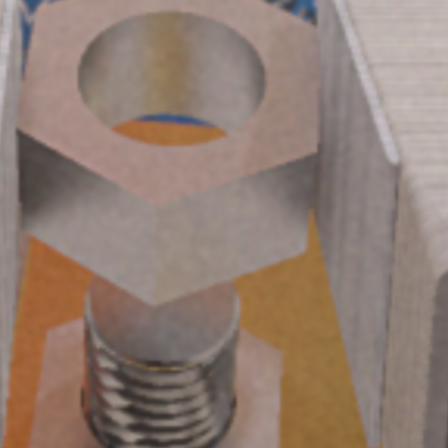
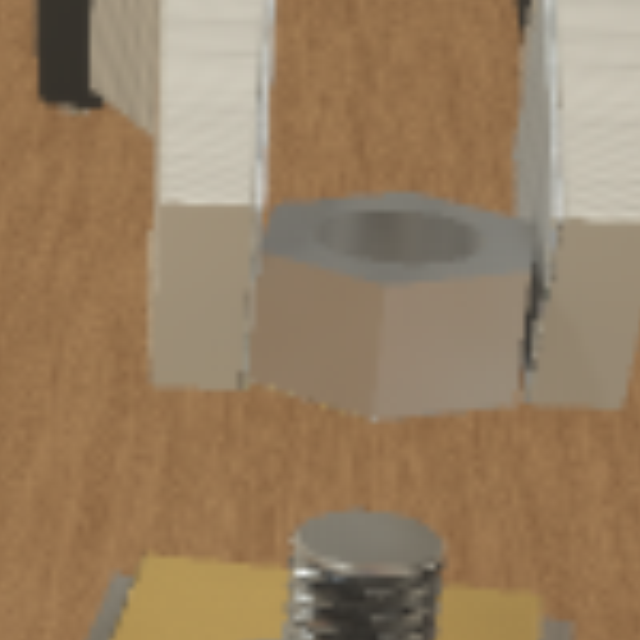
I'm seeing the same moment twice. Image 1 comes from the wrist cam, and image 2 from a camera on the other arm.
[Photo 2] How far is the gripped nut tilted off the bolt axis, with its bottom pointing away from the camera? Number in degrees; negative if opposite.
0

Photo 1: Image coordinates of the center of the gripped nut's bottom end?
[167, 179]

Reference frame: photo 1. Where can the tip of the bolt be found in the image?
[162, 300]

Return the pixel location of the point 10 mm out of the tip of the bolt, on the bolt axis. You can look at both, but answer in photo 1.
[165, 237]

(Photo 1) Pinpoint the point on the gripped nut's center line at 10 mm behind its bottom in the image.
[170, 104]

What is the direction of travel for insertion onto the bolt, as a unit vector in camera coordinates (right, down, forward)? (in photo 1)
[0.00, 0.73, 0.69]

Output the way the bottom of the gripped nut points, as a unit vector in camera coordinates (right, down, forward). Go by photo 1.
[0.00, 0.73, 0.68]

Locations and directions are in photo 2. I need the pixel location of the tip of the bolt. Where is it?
[369, 538]

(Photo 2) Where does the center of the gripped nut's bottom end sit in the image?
[385, 368]

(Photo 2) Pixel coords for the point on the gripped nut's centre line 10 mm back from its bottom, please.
[395, 272]

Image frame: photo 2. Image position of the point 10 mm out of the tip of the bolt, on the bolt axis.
[378, 447]

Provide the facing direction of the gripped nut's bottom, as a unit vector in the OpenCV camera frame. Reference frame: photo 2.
[0.01, 0.88, 0.48]

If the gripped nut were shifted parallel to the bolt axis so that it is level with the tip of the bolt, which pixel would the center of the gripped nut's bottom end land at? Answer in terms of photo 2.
[369, 538]

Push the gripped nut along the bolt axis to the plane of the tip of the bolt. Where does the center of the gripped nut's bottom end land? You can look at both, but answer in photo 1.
[162, 300]

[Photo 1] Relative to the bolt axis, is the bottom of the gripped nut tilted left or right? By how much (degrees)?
0°
